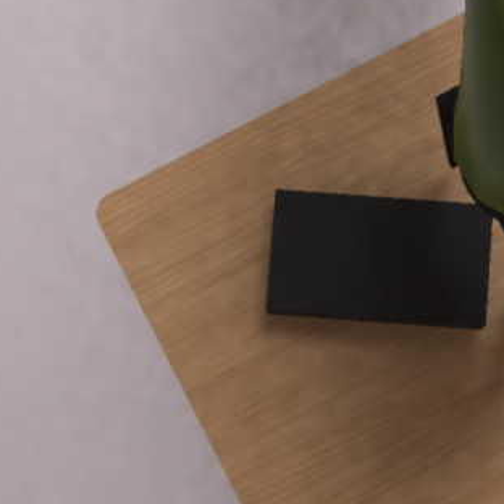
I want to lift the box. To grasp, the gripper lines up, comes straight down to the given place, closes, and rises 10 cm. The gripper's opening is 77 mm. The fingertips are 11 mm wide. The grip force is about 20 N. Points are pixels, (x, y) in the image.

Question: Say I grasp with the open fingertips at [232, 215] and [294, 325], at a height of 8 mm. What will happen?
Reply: A finger catches its edge, and pushes it aside.
